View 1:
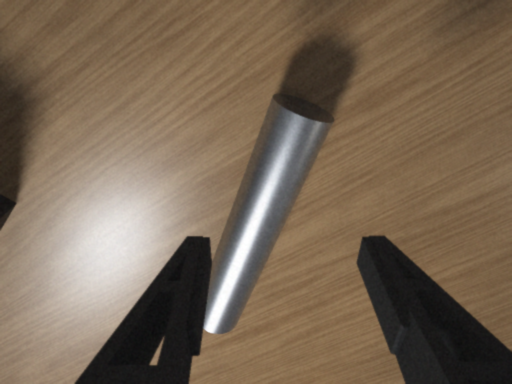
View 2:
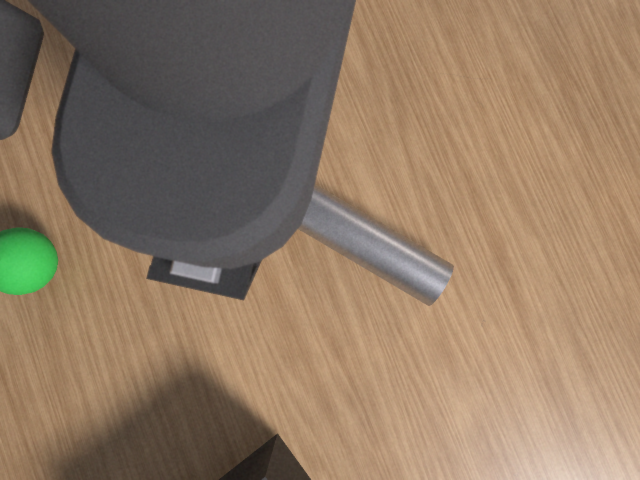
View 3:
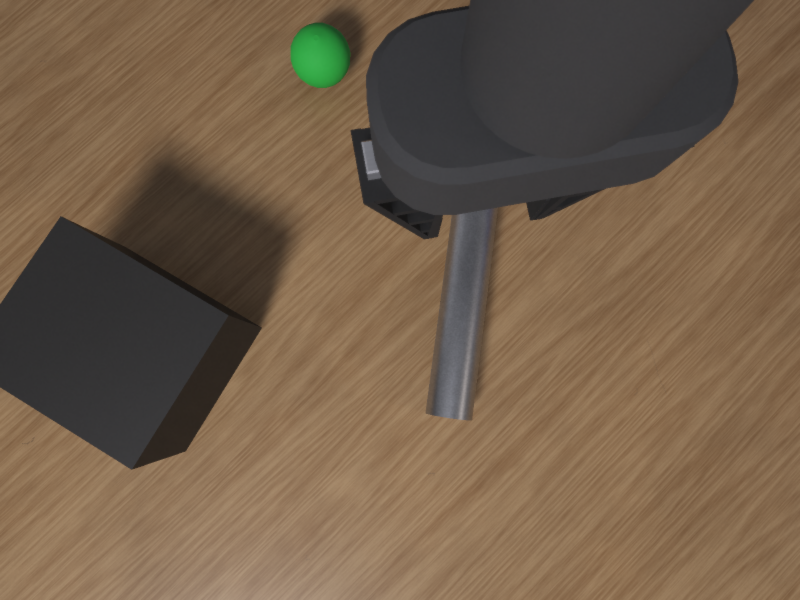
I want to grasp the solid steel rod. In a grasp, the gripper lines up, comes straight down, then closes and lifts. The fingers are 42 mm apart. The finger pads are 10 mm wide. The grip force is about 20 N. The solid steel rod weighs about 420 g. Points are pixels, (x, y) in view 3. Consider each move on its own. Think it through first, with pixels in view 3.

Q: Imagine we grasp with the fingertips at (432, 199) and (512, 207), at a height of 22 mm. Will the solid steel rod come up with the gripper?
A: Way in: clear.
The fingers overlap it by 2 mm from their tips.
They meet a corner or a slope.
That's too steep for friction to hold.
Answer: No.

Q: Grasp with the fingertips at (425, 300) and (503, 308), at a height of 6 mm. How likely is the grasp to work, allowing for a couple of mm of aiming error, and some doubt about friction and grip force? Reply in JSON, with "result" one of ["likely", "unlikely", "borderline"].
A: Way in: clear.
The fingers overlap it by 18 mm from their tips.
Width at the pads: 24 mm
Once gripped, the pads press on it head-on.
Weight: about 420 g
Center of mass: (463, 302), 0 mm horizontally from the middle of where it's gripped
The pads can hold that.
Answer: {"result": "likely"}

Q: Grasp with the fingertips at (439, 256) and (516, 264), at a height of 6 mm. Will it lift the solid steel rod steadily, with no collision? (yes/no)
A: Way in: clear.
The fingers overlap it by 18 mm from their tips.
Width at the pads: 24 mm
Once gripped, the pads press on it about 5° from head-on.
Weight: about 420 g
Center of mass: (463, 302), 25 mm horizontally from the middle of where it's gripped
The pads can hold that.
Answer: yes

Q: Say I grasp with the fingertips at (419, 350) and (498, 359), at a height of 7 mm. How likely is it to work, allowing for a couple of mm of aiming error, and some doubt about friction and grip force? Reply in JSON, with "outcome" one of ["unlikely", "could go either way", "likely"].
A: Way in: clear.
The fingers overlap it by 17 mm from their tips.
Width at the pads: 23 mm
Once gripped, the pads press on it head-on.
Weight: about 420 g
Center of mass: (463, 302), 27 mm horizontally from the middle of where it's gripped
The pads can hold that.
Answer: {"outcome": "likely"}

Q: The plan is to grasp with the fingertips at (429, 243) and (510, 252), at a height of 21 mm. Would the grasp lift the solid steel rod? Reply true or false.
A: Way in: clear.
The fingers overlap it by 3 mm from their tips.
They meet a corner or a slope.
That's too steep for friction to hold.
Answer: false
